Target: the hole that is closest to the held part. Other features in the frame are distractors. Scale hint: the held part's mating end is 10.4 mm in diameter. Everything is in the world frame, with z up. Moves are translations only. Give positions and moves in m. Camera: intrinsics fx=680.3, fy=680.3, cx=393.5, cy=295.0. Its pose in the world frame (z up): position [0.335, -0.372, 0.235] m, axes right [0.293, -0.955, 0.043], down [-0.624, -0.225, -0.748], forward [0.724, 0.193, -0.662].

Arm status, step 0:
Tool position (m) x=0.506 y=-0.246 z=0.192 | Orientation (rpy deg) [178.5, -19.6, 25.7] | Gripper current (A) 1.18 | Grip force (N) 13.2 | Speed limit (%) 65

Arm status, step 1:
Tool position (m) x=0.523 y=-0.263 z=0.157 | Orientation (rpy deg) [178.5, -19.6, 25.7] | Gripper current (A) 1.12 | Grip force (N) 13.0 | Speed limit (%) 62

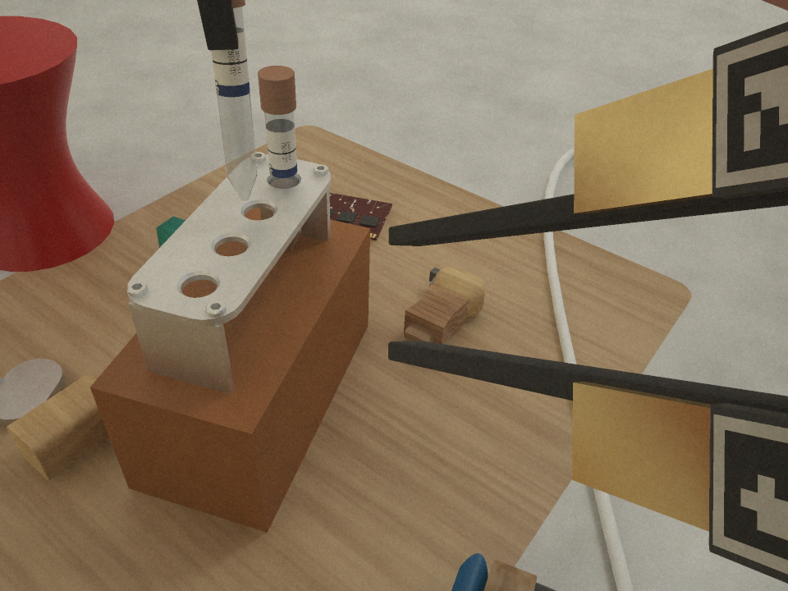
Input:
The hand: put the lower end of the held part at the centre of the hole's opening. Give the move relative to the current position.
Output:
x=0.005 y=-0.003 z=-0.007
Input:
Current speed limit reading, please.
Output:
62%
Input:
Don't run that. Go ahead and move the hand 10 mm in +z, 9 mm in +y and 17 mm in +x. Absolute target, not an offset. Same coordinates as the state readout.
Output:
x=0.540 y=-0.254 z=0.167
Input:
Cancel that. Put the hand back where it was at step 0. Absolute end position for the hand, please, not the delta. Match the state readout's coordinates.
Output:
x=0.506 y=-0.246 z=0.192
